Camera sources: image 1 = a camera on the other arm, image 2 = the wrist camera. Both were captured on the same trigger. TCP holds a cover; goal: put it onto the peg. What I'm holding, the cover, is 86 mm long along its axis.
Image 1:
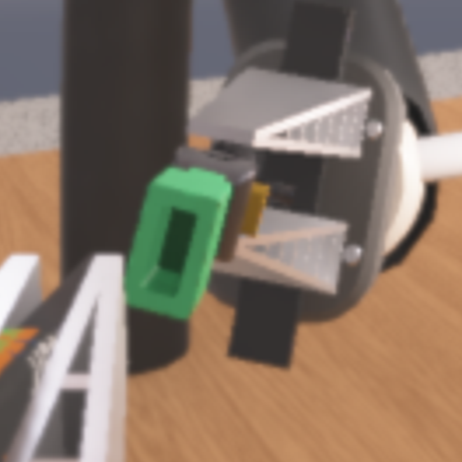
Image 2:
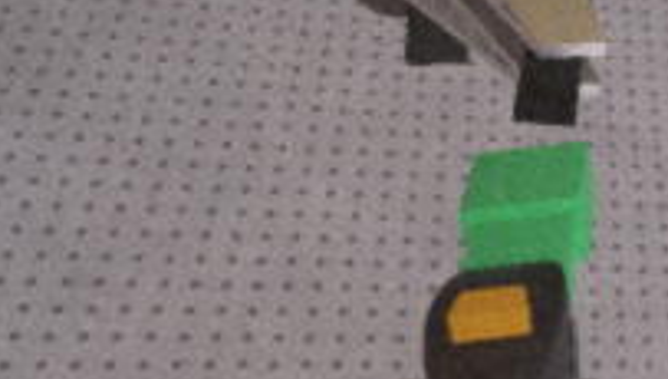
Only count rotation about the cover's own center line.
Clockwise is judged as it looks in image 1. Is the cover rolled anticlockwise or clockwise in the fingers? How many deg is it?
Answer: 4° clockwise
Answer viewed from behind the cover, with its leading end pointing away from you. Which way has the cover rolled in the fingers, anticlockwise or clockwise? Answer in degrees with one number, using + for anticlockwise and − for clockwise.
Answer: 4
